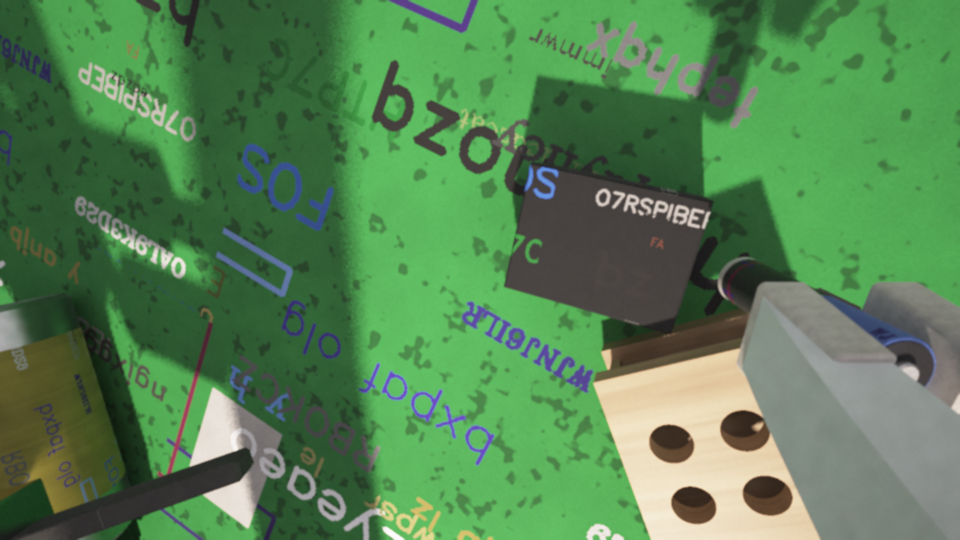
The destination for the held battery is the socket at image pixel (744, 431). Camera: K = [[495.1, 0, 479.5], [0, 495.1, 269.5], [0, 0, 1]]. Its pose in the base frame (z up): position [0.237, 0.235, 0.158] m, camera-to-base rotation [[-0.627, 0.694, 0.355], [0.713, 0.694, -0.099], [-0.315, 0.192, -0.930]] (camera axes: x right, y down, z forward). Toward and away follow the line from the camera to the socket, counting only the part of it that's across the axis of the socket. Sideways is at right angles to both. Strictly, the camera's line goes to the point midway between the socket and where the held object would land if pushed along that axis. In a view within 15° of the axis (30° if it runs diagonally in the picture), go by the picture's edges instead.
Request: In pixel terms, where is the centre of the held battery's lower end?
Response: (740,279)
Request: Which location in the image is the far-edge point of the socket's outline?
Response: (754,450)
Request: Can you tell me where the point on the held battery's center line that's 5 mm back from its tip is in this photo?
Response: (752,285)
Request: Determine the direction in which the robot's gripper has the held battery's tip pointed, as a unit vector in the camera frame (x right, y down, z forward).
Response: [0.00, -0.28, 0.96]
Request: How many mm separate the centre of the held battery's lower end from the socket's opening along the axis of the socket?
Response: 5.0 mm
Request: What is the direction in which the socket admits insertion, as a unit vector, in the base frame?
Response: [0.00, 0.00, -1.00]
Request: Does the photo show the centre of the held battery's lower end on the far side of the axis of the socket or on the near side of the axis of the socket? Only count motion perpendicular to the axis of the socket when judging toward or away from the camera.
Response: Near side
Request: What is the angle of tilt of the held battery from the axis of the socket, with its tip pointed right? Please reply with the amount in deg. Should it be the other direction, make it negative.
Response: -14
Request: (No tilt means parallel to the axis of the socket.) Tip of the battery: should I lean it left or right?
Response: Right.
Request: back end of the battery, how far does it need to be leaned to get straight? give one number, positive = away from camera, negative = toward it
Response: -13°
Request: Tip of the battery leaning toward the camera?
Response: Yes
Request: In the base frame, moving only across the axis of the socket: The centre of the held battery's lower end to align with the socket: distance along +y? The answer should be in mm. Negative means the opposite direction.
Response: 29.9
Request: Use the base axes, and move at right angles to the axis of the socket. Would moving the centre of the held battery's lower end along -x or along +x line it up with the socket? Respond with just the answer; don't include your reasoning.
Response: +x
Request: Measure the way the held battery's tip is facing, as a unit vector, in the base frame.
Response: [0.15, -0.29, -0.95]
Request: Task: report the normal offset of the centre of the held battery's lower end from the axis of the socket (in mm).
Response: 39.5 mm
